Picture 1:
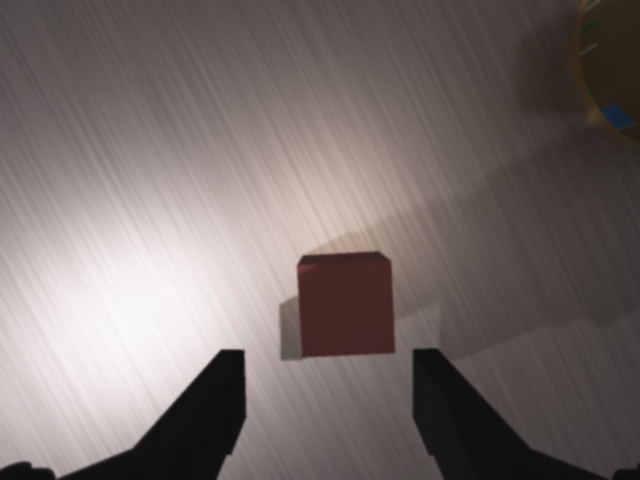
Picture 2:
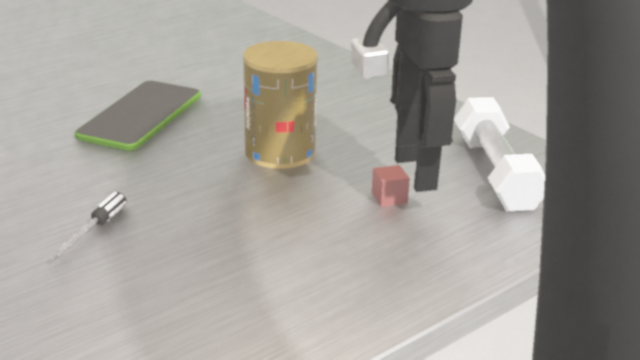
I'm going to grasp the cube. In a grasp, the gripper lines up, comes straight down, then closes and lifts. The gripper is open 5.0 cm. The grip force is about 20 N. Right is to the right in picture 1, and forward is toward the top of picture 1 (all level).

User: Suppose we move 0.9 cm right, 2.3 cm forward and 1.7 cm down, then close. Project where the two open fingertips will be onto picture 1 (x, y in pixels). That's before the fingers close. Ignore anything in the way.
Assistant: (282, 295) and (429, 294)

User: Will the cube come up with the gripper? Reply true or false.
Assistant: true

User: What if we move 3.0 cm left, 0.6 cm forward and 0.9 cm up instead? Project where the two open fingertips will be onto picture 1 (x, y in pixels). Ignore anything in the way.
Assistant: (132, 374) and (312, 374)

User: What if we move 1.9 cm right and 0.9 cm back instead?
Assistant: (308, 411) and (475, 411)

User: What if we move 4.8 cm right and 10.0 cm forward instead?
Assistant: (409, 38) and (589, 35)

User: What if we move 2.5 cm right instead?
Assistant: (327, 383) and (495, 383)

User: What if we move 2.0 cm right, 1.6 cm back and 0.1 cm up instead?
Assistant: (311, 436) and (478, 436)

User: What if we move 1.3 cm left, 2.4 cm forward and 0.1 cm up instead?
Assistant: (201, 305) and (370, 304)
